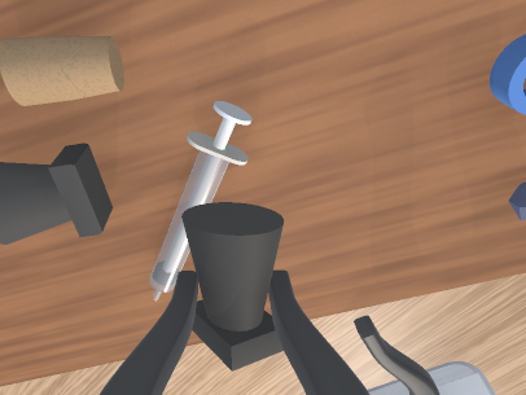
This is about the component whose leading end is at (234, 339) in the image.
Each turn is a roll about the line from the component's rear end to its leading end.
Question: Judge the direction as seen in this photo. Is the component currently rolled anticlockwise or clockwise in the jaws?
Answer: Anticlockwise
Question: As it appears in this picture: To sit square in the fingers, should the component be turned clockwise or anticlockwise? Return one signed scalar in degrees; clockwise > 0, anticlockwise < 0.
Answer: 31
